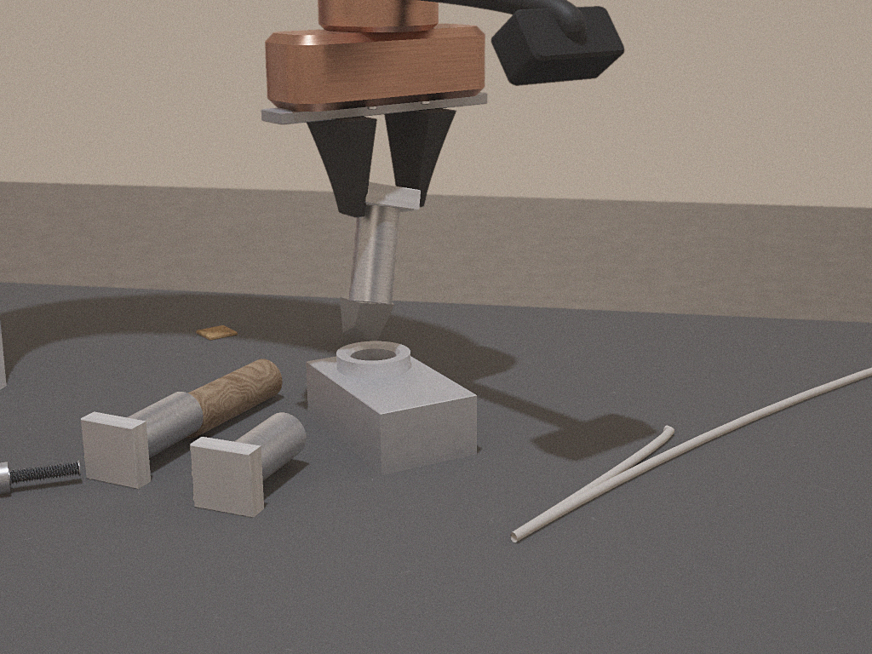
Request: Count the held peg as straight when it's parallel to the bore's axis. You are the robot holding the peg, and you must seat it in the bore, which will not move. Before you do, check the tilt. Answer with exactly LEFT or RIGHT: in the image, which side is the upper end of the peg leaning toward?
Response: RIGHT
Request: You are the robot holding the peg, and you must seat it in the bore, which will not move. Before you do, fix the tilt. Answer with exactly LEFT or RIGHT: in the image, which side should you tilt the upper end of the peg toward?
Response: LEFT
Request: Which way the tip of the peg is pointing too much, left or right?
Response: It points too much to the left.
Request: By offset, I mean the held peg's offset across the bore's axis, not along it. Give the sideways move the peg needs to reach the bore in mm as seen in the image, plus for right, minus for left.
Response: +1.1 mm
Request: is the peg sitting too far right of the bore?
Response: no
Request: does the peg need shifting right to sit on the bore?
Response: yes
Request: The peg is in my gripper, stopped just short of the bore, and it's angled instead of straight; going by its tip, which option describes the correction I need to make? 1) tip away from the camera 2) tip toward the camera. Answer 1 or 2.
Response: 1
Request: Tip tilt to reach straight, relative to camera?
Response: 17° away from the camera.
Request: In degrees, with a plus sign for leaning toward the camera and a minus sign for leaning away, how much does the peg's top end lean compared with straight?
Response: -17°
